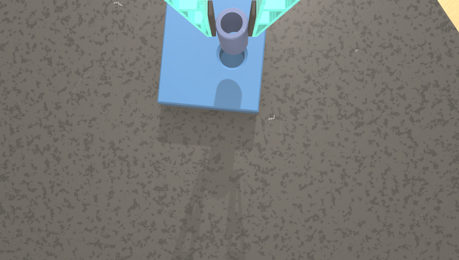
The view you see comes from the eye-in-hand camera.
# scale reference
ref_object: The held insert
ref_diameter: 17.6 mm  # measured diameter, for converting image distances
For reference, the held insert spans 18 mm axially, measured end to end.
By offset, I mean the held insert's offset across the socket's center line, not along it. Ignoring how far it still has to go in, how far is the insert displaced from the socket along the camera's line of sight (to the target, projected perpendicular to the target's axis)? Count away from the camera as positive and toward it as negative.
+2 mm

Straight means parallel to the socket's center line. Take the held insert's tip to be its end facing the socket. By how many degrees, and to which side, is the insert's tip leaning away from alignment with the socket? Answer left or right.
4.9 degrees, right

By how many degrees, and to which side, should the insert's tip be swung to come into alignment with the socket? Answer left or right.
4.9 degrees, left

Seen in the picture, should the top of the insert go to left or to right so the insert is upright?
right

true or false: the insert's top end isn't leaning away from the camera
false

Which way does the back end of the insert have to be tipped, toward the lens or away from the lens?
Toward the lens

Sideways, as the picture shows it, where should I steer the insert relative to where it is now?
Further left
